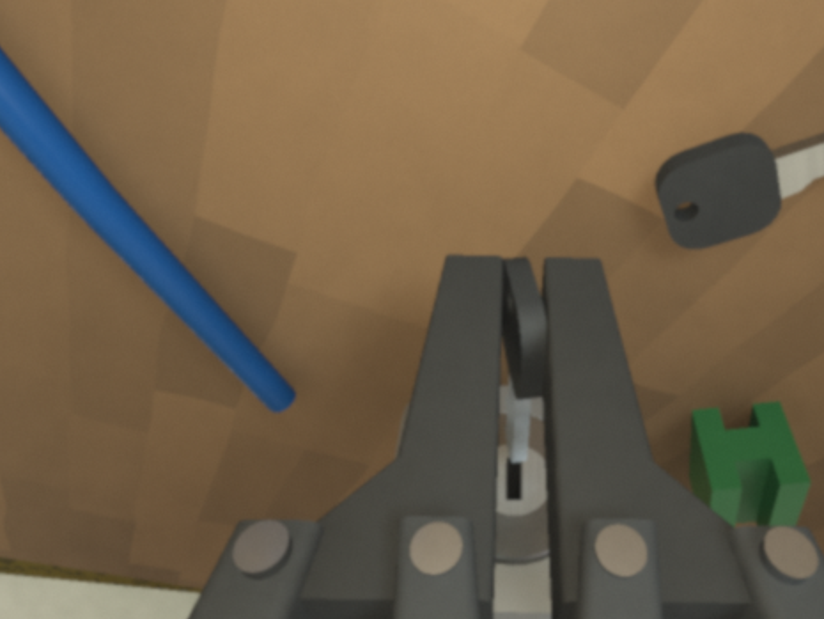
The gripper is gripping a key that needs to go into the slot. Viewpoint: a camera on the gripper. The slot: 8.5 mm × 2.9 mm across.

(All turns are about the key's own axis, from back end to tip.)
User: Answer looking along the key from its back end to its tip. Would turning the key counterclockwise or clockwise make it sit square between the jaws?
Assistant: clockwise
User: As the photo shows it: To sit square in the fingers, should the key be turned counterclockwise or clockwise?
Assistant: clockwise
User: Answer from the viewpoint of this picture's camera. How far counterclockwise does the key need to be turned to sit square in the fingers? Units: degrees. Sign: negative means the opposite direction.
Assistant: -10
